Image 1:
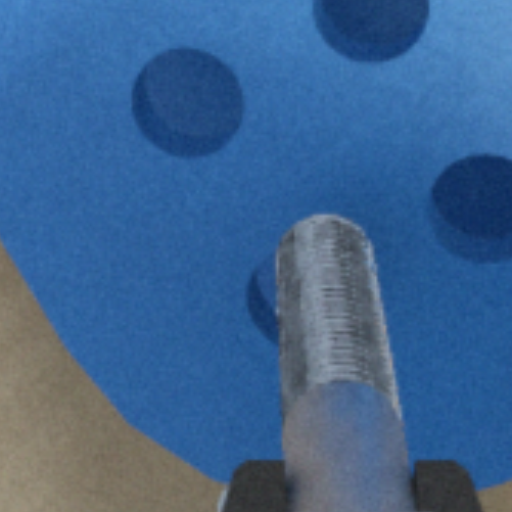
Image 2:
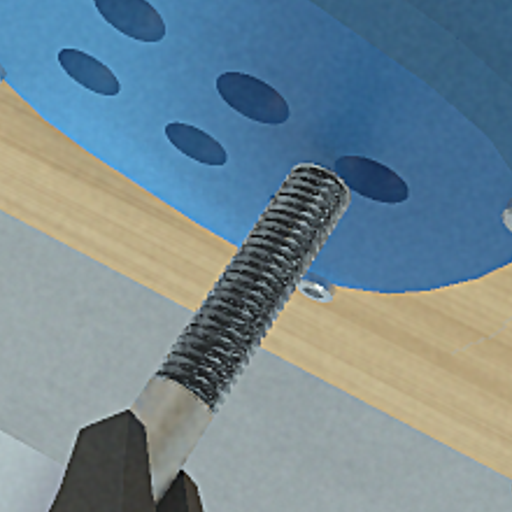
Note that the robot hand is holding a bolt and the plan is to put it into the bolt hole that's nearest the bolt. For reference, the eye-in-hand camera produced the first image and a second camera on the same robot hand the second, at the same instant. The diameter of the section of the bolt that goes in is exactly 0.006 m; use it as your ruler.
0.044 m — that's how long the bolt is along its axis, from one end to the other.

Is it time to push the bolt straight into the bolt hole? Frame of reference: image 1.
No. Swing the bolt's rear end 8 degrees left, pivoting on its leading end. Move the bolt 0.6 mm left and 3.7 mm away from the camera. Then guide it straight in.
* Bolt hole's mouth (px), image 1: (302, 299)
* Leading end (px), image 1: (324, 258)
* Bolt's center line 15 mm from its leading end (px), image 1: (335, 362)
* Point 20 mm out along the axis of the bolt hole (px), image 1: (259, 440)
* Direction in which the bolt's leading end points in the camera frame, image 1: [0.01, -0.25, 0.97]
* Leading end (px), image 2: (322, 184)
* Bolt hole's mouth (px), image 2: (370, 179)
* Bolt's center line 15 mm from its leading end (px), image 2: (236, 315)
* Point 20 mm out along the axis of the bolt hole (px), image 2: (268, 378)
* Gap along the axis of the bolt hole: 1.8 mm
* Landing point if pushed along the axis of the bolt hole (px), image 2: (331, 167)
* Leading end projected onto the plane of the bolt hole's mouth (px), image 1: (327, 248)
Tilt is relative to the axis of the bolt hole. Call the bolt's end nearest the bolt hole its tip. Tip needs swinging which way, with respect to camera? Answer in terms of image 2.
Toward the camera.
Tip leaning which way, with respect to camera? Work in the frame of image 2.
Away from the camera.
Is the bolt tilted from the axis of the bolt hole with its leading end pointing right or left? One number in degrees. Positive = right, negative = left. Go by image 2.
4
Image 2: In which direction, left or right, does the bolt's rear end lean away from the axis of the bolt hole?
Left
